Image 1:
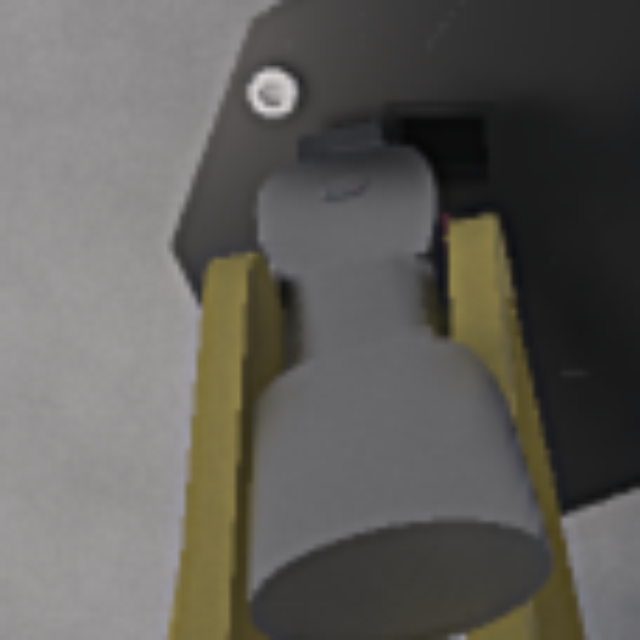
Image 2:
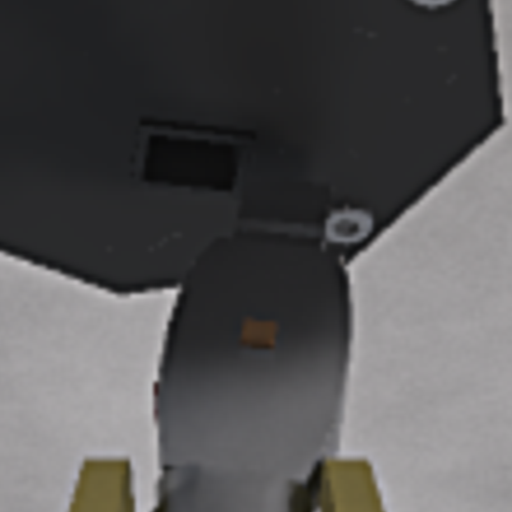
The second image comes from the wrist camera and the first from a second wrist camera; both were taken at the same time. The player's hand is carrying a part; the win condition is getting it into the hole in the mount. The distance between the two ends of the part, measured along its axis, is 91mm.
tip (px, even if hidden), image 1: (343, 155)
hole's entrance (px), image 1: (441, 149)
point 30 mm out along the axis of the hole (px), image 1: (423, 206)
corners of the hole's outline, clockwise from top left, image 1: (395, 116), (486, 115), (487, 182), (396, 182)
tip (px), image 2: (288, 202)
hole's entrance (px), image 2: (191, 163)
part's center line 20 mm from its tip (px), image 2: (266, 321)
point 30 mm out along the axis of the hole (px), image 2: (184, 374)
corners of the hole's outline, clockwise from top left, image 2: (149, 134), (244, 145), (232, 192), (141, 181)
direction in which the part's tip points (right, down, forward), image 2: [0.14, -0.79, 0.60]
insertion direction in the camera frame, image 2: [0.01, -0.88, 0.48]
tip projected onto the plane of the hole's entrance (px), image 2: (287, 176)
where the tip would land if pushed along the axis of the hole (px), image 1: (347, 148)
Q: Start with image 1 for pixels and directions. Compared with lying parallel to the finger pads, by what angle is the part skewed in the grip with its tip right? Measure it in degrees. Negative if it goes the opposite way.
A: -8
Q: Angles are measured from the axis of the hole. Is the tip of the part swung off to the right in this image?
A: No.
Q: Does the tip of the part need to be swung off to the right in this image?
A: Yes.
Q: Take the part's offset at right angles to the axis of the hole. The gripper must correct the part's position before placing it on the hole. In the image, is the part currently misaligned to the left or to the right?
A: To the left
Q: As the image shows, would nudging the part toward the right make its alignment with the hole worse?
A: No
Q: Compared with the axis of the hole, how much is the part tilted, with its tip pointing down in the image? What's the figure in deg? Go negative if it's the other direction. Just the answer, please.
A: -7
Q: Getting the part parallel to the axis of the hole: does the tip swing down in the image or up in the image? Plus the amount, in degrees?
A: 7 degrees down
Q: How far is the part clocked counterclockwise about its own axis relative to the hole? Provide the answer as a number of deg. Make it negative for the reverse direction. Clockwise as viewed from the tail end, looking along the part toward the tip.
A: 9
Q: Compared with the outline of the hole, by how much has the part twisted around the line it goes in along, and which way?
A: Anticlockwise, 9°.
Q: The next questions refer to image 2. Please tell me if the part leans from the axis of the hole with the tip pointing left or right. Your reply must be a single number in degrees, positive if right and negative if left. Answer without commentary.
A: 8
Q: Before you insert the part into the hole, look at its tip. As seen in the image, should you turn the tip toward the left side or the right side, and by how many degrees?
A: The left side, 8 degrees
